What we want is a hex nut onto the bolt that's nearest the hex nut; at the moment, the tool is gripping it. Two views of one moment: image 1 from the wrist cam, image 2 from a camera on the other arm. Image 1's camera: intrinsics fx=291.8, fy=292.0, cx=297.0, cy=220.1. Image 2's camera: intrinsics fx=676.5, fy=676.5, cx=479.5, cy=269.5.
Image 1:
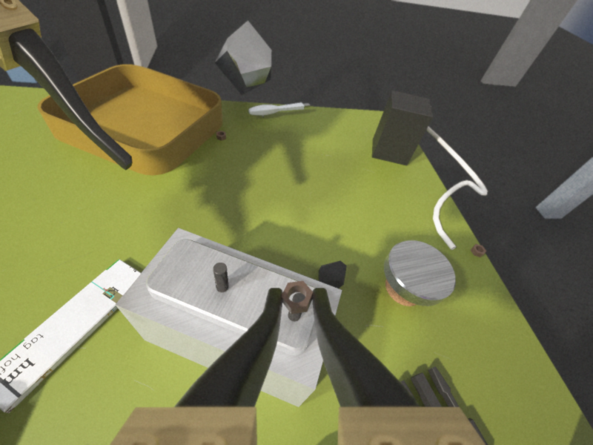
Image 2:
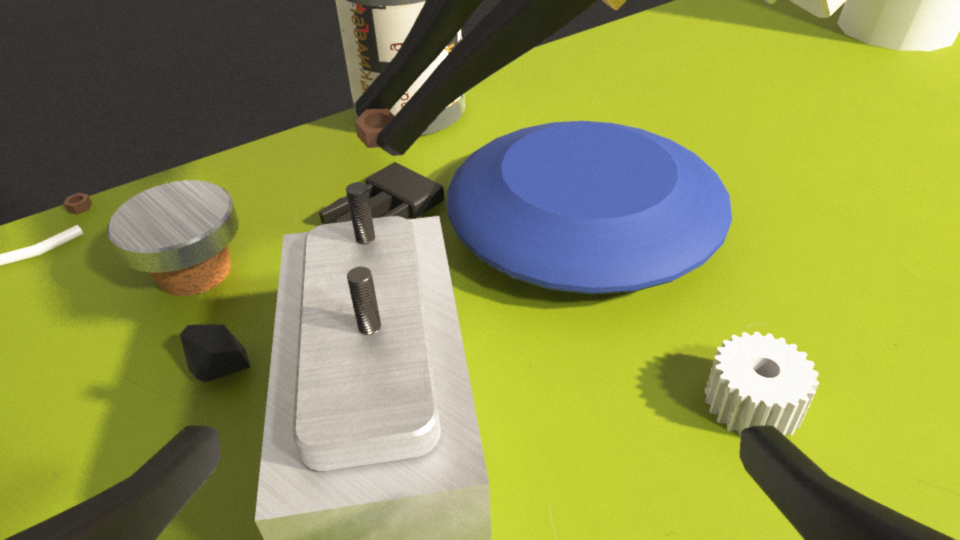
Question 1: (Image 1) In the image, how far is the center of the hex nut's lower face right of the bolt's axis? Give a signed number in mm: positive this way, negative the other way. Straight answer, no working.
-1
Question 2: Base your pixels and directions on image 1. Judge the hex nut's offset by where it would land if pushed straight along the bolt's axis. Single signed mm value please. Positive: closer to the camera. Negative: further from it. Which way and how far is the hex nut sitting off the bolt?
8
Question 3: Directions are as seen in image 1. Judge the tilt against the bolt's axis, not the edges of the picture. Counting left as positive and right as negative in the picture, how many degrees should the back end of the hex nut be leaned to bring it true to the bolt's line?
-10°
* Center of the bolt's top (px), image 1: (299, 299)
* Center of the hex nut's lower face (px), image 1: (297, 300)
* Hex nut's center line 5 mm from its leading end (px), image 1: (297, 294)
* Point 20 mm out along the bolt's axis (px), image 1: (307, 275)
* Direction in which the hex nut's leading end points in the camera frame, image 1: [0.03, 0.65, 0.76]
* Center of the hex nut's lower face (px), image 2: (378, 136)
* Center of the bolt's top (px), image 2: (356, 187)
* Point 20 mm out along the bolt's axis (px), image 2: (344, 122)
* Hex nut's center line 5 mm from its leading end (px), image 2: (376, 120)
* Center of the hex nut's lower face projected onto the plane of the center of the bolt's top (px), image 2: (385, 184)
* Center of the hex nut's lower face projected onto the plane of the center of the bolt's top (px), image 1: (292, 316)
